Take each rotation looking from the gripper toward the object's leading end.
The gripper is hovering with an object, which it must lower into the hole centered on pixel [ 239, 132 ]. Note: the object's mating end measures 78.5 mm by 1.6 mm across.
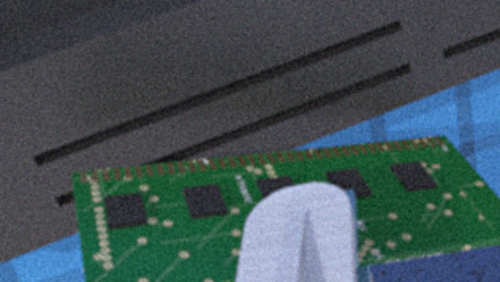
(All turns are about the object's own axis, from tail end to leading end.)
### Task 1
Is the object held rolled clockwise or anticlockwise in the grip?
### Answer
Clockwise
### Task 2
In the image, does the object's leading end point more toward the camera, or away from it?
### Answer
Away
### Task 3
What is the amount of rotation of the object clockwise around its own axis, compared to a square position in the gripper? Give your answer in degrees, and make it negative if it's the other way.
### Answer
20
